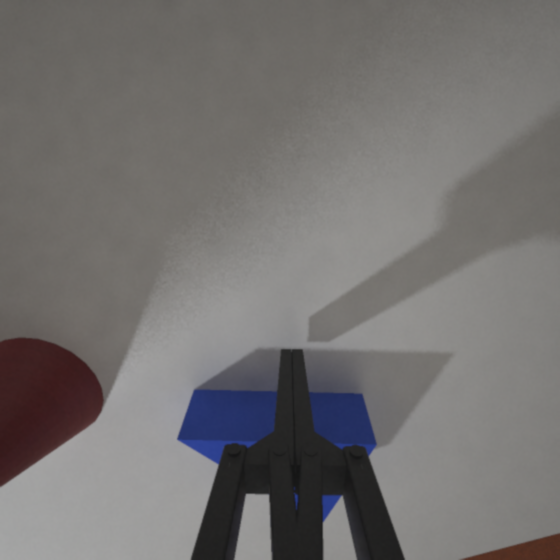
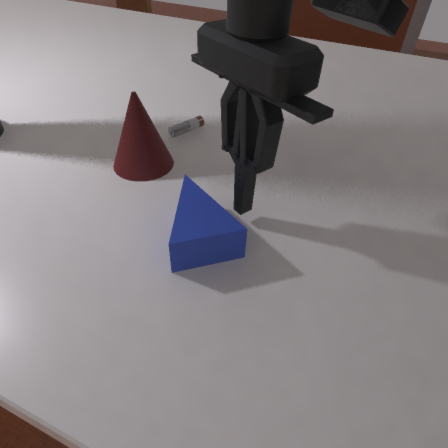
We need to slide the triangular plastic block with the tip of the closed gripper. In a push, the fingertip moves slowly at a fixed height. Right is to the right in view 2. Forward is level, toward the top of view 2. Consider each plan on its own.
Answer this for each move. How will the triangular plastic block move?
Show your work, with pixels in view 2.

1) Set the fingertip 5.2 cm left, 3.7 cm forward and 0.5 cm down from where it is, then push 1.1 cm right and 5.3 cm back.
Center of mass: (200, 227)
Path: (191, 188) to (200, 223)
Looking along the push, its line passes 0.3 cm left of the center of mass.
The fingertip meets that side 65° from head-on, so it slides along it, and the force ends up right of the center of mass.
That turns it counterclockwise.
Answer: It slides, and turns counterclockwise by about 20° (seen from above).

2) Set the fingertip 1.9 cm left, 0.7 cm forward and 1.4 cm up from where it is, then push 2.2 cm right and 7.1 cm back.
Center of mass: (200, 227)
Path: (223, 193) to (250, 247)
Looking along the push, its line passes 3.1 cm left of the center of mass.
Pushing on the left turns it clockwise.
Answer: It slides, and turns clockwise by about 10° (seen from above).

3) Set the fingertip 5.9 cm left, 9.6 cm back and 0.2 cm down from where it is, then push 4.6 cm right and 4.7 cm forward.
Center of mass: (200, 227)
Path: (171, 290) to (230, 247)
Looking along the push, its line passes 3.1 cm right of the center of mass.
Pushing on the right turns it counterclockwise.
Answer: It slides, and turns counterclockwise by about 20° (seen from above).
